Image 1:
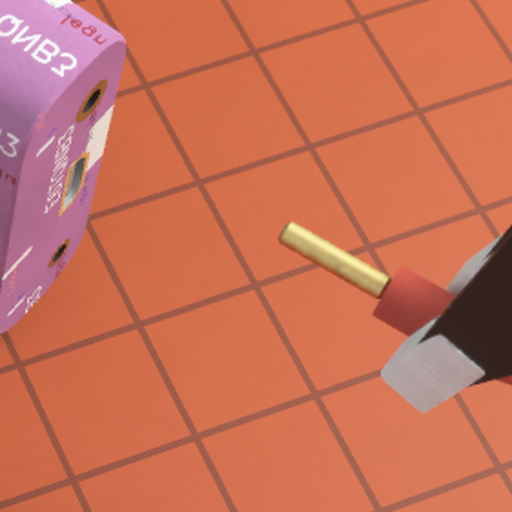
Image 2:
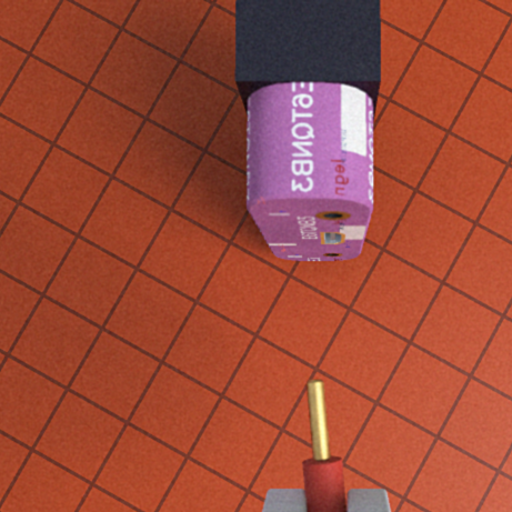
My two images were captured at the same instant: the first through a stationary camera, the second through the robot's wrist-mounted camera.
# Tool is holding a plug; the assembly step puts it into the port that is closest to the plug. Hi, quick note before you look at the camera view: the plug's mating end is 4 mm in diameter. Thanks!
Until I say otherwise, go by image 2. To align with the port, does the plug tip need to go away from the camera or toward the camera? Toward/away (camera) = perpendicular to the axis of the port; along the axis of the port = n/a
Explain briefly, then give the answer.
Image 2: tip at (314, 379), port at (333, 215)
Image 1: tip at (282, 230), port at (91, 100)
Let g be the gap along the axis, d the offset away from image 2's camera, and s the offset to the right in image 2
s ≈ -4.2 mm
In image 2 it looks 35.9 mm out along the axis: 0.97 g + 0.25 d = 35.9
In image 1 it looks 0.1 mm across the axis (down is positive): 0.54 d - 0.84 s = 0.1
Solving: g = 38.6 mm, d = -6.3 mm
=> Away

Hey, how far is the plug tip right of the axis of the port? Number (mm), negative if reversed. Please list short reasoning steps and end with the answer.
Tip at (314, 379), port at (333, 215)
Gap along the axis ≈ 38.8 mm
Pushed straight in, it lands at (314, 208)
Its miss has a component of 18.1 px left
Scale that way ≈ 4.29 px/mm
Offset = 18.1 / 4.29 = 4.2 mm
=> -4.2

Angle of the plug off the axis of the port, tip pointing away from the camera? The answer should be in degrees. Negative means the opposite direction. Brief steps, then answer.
Tip at (314, 379)
20 mm back along its center line: (322, 469)
If it were straight, that would be at (314, 469)
The difference has a component of 0.1 px away from the camera
At about 0.94 px/mm, that's 0.1 / 0.94 = 0.1 mm
Its rear end leans asin(0.1 / 20) = 0° that way
=> 0

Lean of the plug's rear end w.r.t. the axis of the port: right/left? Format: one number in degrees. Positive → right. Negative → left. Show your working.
Tip at (314, 379)
20 mm back along its center line: (322, 469)
If it were straight, that would be at (314, 469)
The difference has a component of 8.3 px right
At about 4.49 px/mm, that's 8.3 / 4.49 = 1.8 mm
Its rear end leans asin(1.8 / 20) = 5° that way, so its tip points left
=> 5
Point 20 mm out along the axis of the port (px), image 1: (191, 168)
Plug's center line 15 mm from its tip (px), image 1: (369, 280)
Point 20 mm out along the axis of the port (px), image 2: (333, 298)
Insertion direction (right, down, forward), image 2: [0.00, -1.00, 0.04]
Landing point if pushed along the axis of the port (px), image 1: (81, 94)

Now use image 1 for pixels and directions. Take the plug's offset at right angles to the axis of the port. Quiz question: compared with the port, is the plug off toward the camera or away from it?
Toward it
